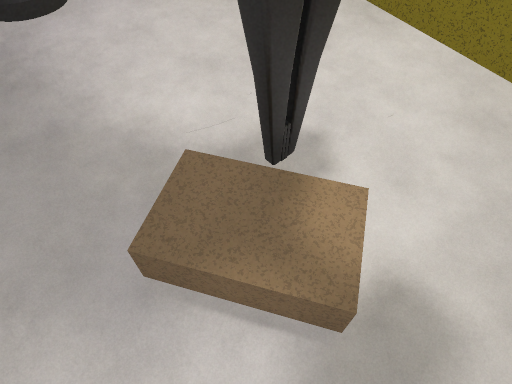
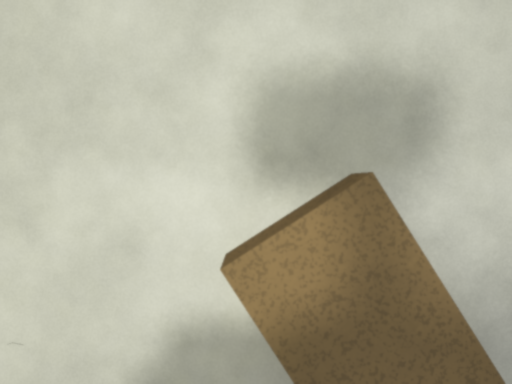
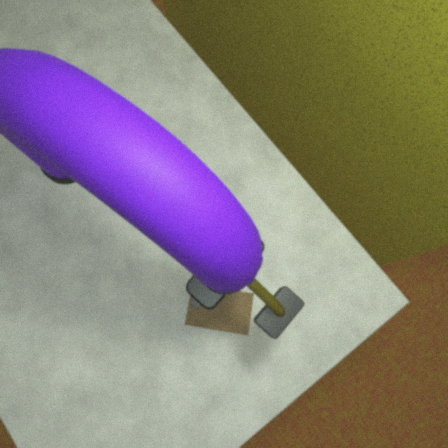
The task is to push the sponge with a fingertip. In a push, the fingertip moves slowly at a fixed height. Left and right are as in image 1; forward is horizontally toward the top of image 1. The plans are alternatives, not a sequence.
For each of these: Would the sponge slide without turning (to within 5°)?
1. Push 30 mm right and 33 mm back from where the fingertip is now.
No
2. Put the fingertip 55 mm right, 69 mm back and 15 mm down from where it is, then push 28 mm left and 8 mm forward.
Yes
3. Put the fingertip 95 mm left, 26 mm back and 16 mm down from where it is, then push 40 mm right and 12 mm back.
Yes
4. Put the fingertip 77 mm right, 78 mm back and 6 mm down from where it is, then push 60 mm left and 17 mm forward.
Yes
